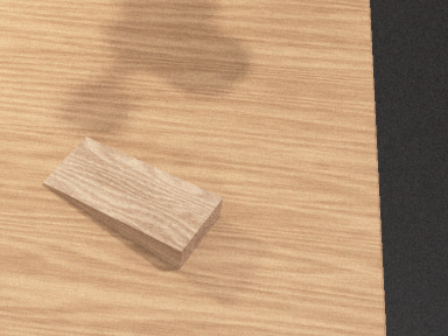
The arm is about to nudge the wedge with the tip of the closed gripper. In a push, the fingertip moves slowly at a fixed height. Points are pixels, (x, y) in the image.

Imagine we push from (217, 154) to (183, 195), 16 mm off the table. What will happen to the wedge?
It slides, and turns clockwise by about 10° (seen from above).
